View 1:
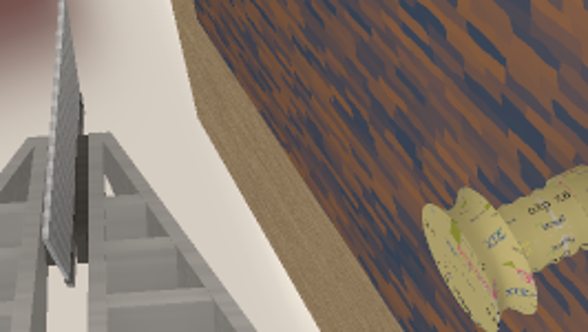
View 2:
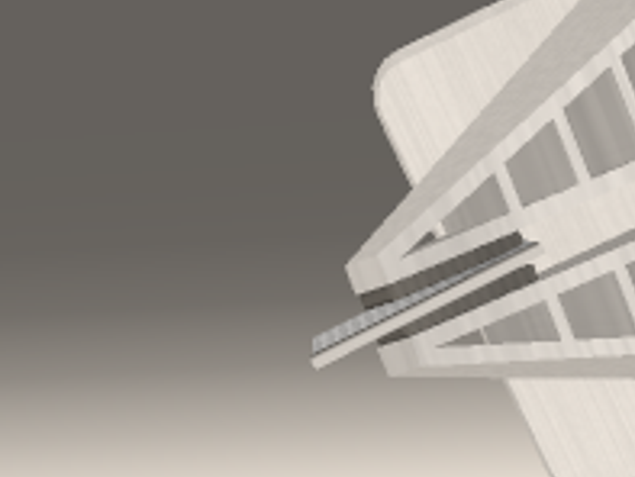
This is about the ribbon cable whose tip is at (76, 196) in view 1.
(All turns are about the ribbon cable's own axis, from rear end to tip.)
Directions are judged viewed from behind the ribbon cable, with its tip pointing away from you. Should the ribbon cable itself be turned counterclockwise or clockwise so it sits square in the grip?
Counterclockwise
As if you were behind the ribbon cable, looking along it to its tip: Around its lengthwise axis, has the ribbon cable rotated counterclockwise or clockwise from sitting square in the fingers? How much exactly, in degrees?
Clockwise, 6°
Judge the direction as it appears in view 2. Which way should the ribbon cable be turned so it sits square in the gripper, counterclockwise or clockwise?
Clockwise
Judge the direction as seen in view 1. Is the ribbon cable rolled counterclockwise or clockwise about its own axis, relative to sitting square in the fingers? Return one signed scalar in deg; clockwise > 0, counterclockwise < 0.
+6
